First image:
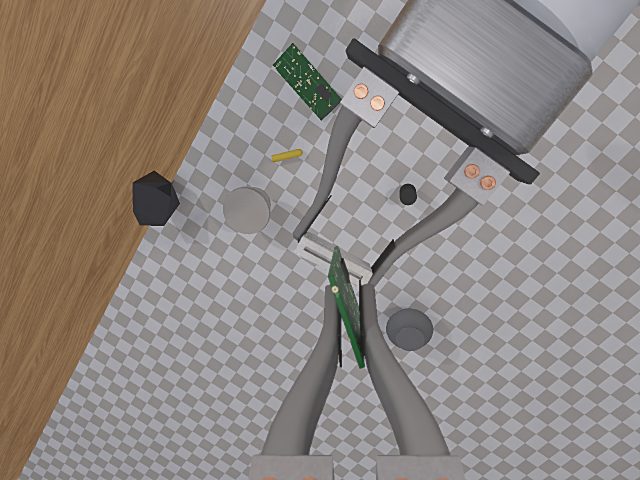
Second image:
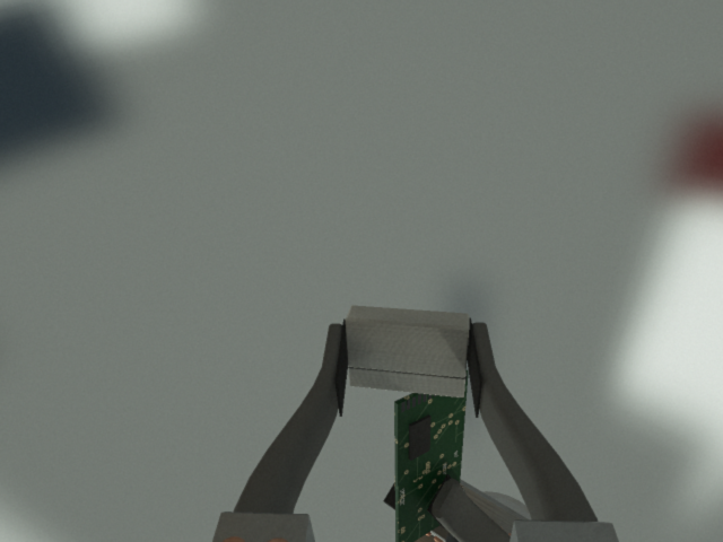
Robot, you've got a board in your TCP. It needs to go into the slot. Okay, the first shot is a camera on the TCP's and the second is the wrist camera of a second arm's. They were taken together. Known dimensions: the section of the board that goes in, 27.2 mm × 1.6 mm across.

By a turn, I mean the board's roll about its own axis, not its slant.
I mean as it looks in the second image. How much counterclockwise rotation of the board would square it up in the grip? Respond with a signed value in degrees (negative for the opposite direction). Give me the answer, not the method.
17.0
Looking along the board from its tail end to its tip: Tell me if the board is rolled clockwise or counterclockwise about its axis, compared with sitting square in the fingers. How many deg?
counterclockwise, 17.0 degrees
